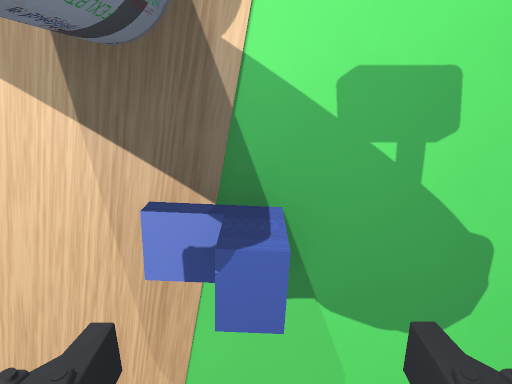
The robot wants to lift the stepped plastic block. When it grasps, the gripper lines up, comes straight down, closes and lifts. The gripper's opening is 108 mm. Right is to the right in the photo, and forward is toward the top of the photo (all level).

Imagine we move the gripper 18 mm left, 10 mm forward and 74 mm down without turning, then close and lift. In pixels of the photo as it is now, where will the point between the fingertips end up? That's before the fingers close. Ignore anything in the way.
[229, 237]

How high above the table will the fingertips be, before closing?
21 mm

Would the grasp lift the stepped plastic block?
Yes

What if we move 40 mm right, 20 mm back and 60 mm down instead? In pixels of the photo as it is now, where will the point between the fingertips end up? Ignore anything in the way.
[331, 296]

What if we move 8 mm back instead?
[261, 364]

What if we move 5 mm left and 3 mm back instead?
[248, 353]

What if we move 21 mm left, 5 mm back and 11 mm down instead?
[210, 337]

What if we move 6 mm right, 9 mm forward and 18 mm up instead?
[280, 366]

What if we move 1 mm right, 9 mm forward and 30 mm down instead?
[264, 282]

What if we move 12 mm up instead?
[261, 372]
